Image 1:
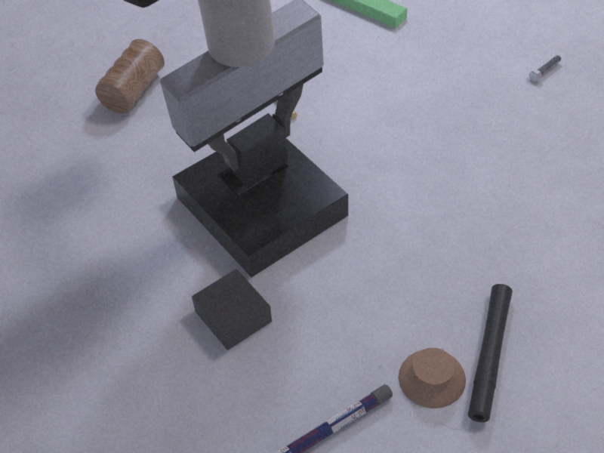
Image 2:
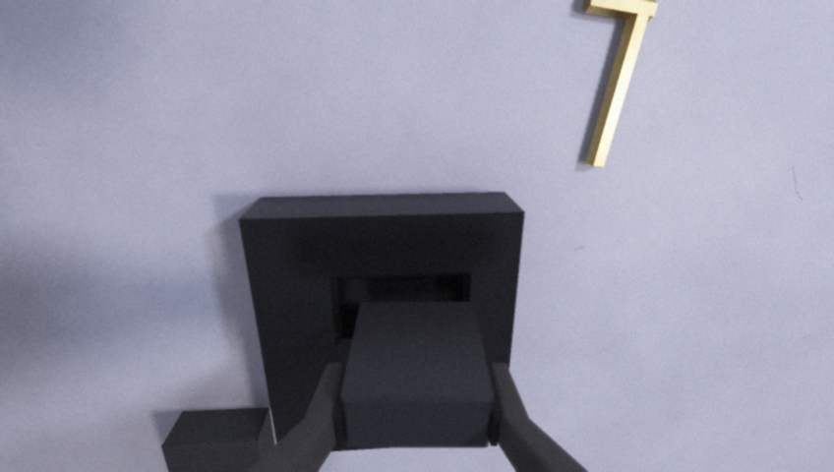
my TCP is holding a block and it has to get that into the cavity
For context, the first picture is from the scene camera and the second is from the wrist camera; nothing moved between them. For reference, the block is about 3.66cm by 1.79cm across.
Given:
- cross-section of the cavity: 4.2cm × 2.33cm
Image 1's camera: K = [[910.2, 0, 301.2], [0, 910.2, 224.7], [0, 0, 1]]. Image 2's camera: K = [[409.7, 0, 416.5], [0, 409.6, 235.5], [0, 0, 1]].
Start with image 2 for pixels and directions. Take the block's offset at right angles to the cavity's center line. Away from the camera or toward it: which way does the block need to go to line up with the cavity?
toward

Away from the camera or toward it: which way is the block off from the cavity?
away

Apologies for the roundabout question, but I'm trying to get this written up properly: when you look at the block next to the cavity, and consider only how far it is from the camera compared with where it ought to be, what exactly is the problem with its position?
It's too far from the camera

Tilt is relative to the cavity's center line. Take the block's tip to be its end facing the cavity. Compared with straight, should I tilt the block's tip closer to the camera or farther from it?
Farther from the camera.

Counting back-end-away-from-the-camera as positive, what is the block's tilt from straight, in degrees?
4 degrees

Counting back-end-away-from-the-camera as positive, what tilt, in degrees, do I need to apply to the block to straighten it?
-4 degrees

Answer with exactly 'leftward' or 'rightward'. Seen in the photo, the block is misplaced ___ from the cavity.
rightward

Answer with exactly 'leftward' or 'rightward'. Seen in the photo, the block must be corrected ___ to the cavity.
leftward

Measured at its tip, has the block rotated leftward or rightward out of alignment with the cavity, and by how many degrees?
Rightward, 4°
